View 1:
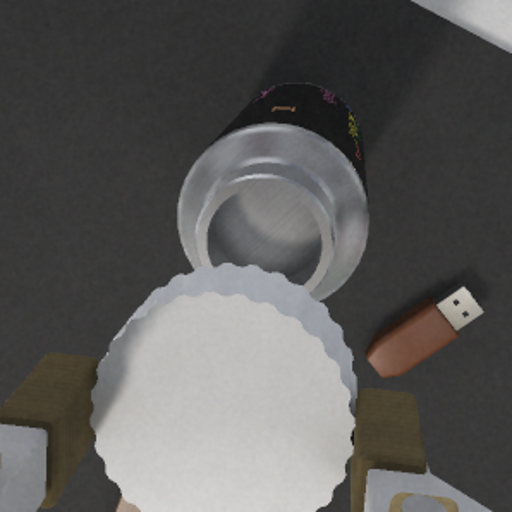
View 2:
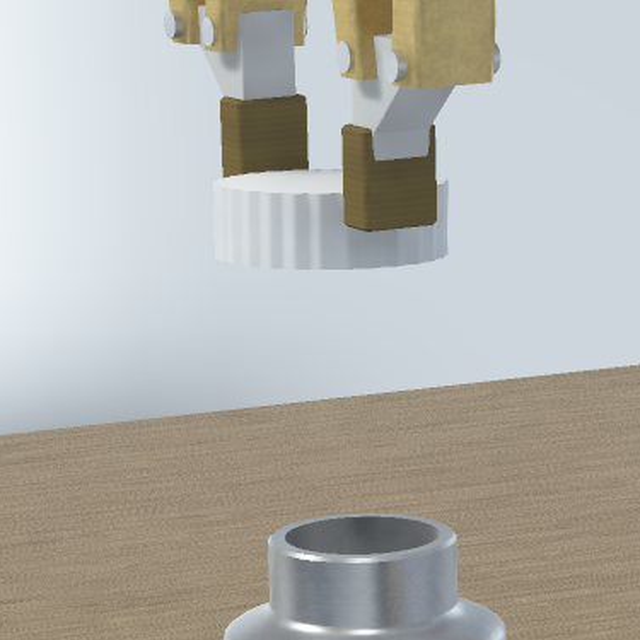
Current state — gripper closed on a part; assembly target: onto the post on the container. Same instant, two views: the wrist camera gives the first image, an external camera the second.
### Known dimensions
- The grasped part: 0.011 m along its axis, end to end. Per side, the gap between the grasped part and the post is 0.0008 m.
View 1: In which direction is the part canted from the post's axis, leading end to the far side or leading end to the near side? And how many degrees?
1.6 degrees to the far side
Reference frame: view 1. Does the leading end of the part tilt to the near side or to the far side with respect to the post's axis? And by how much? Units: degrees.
1.6 degrees to the far side
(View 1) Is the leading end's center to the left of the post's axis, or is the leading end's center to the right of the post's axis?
Right
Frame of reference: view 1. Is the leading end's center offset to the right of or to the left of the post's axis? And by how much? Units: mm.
3 mm right
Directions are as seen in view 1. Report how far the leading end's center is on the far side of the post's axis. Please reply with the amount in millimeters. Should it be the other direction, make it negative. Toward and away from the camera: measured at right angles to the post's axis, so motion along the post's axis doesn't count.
4
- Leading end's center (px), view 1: (235, 379)
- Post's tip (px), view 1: (263, 243)
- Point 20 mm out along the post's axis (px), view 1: (250, 281)
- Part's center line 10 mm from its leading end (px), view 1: (221, 416)
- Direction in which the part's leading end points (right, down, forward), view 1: [0.10, -0.11, 0.99]
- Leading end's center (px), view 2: (331, 254)
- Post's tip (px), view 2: (362, 535)
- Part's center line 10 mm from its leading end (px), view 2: (330, 189)
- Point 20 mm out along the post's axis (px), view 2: (358, 410)
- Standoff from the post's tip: 45 mm
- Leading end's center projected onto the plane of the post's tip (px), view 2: (339, 541)
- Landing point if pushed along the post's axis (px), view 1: (269, 265)
